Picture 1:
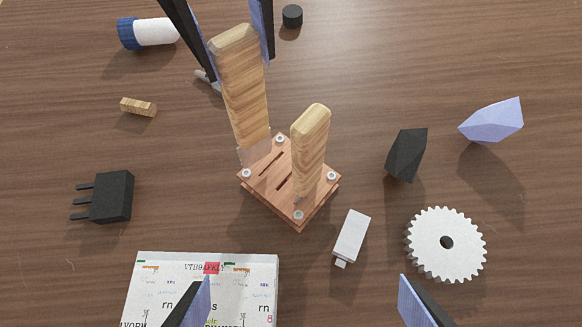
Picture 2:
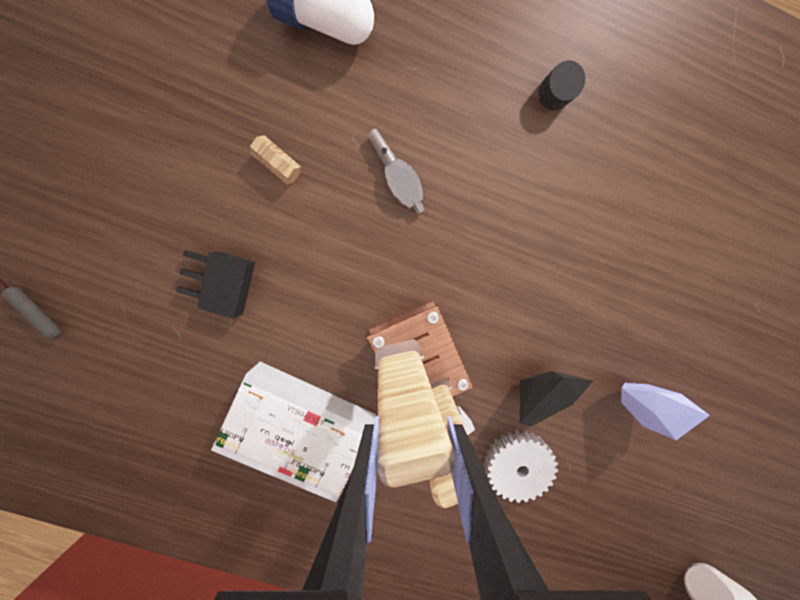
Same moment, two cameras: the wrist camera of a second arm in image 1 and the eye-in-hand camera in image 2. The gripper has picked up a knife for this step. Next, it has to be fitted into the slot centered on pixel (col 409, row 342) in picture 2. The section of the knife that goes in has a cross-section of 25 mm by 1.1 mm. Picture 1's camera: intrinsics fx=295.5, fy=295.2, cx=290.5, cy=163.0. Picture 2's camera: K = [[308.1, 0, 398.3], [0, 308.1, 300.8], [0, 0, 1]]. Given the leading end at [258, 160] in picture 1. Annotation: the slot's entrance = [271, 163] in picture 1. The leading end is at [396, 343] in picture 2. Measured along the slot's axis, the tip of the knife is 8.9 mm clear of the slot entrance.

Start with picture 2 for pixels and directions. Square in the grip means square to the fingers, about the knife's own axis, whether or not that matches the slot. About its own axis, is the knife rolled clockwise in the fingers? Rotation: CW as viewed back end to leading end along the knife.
no
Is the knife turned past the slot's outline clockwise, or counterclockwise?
clockwise
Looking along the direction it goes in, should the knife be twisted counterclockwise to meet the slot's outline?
Yes.
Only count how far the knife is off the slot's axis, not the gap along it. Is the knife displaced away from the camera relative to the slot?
No
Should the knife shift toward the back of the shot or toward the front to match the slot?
Toward the back
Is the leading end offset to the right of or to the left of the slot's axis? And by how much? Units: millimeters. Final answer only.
left, 8 mm
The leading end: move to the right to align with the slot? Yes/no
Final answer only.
yes
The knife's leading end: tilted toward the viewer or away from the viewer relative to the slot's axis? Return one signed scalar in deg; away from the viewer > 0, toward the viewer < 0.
-1
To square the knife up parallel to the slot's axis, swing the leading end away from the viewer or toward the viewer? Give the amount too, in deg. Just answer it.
away, 1 degree
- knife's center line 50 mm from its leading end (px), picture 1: [249, 119]
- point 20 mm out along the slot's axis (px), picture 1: [268, 150]
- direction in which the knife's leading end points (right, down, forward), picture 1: [-0.01, 0.45, 0.89]
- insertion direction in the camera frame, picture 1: [0.02, 0.44, 0.90]
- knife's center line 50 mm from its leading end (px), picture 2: [402, 379]
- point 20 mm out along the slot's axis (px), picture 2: [411, 353]
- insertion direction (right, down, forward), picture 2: [-0.03, -0.17, 0.98]
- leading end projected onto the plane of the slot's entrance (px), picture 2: [396, 339]
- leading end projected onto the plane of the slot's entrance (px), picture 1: [259, 166]
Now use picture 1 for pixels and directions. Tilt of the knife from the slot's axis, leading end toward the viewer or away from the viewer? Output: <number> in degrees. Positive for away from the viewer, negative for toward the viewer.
0
